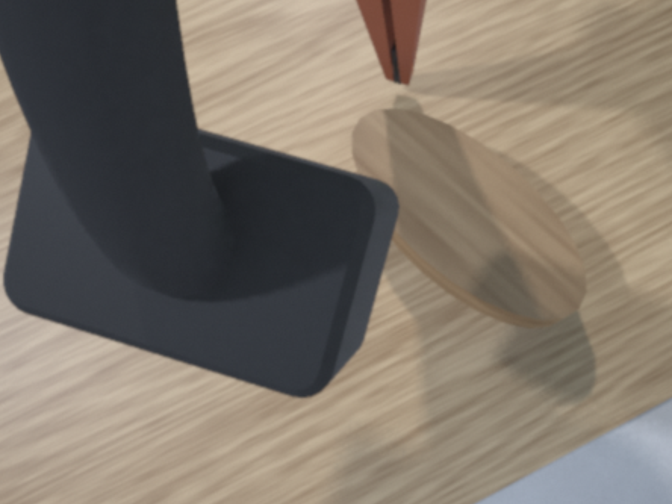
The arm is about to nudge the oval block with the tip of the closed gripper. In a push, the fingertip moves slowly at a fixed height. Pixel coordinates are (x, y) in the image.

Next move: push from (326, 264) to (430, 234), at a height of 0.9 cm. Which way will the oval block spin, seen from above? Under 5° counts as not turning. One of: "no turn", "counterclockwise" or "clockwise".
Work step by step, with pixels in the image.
In the image, it goes mostly right.
The center of mass is at (464, 220).
The push's line passes through the center of mass.
Pushing right, through the center of mass, slides it with almost no turn.
Answer: no turn
